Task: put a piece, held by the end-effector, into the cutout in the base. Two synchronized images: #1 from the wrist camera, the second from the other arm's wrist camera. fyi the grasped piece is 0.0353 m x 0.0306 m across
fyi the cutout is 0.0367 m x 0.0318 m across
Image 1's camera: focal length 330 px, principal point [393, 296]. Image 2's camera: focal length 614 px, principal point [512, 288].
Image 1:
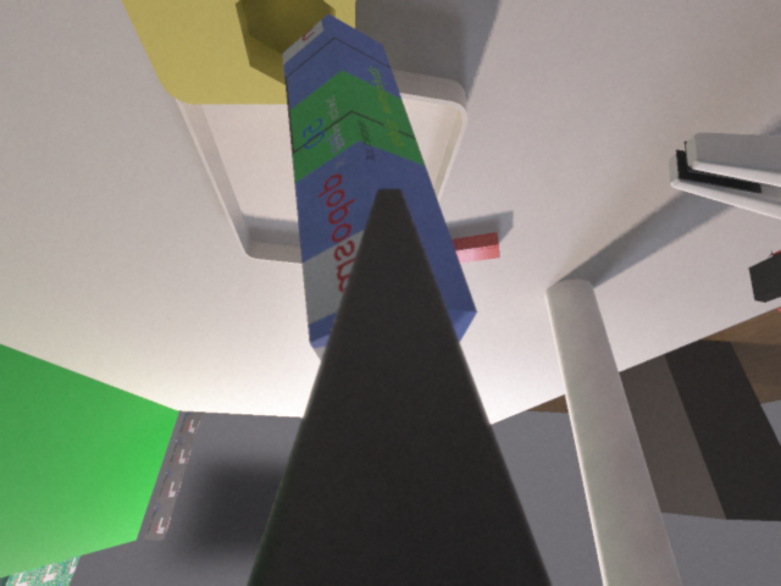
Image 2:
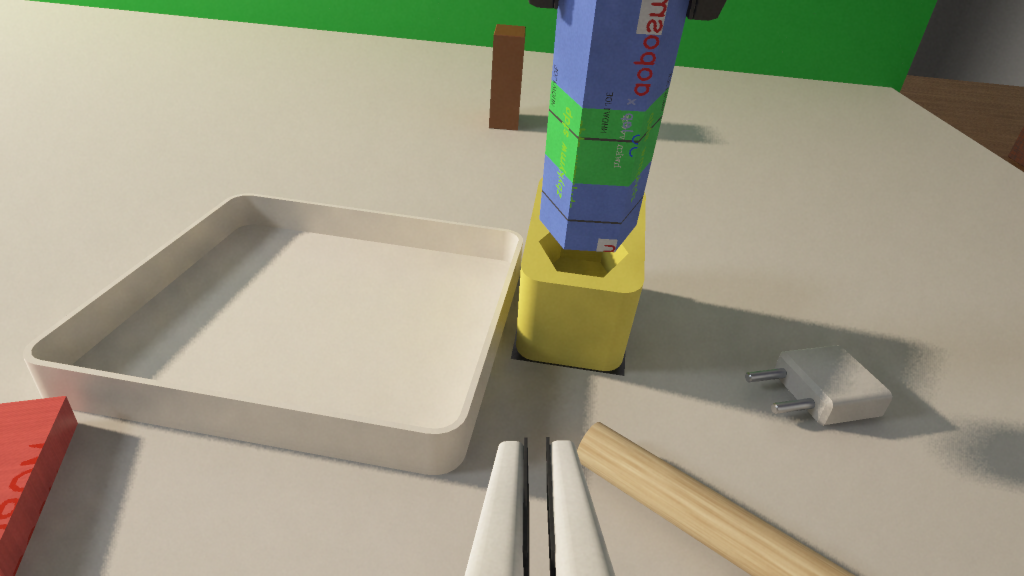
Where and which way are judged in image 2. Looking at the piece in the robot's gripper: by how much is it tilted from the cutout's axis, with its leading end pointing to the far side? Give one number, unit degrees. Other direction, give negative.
0

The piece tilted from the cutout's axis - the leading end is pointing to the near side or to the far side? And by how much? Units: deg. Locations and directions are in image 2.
0°

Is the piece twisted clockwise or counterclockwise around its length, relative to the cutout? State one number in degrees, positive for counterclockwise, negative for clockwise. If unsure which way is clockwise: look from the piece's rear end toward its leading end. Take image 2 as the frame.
6

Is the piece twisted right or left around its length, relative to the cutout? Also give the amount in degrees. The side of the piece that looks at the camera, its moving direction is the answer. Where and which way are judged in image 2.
6° right
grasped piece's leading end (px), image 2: [587, 222]
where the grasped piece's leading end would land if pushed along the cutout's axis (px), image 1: [328, 40]

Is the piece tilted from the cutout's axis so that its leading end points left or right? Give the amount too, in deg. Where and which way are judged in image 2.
0°
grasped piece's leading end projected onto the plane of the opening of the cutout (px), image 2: [580, 269]
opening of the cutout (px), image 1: [290, 38]
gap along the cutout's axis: 24.3 mm
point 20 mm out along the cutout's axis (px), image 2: [589, 208]

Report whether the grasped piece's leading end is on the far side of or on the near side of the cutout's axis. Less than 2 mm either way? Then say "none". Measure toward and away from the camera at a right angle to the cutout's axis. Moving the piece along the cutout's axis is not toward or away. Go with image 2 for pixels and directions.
near side

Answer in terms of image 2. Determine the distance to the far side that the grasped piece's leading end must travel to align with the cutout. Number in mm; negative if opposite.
13.3
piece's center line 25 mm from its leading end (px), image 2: [597, 164]
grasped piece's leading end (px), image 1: [337, 79]
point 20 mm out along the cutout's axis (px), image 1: [294, 70]
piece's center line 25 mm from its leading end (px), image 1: [347, 128]
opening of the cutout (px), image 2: [583, 247]

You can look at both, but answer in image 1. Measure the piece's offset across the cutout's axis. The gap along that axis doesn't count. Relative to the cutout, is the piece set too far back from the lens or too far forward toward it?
Too far back from the lens, 1.4 mm.
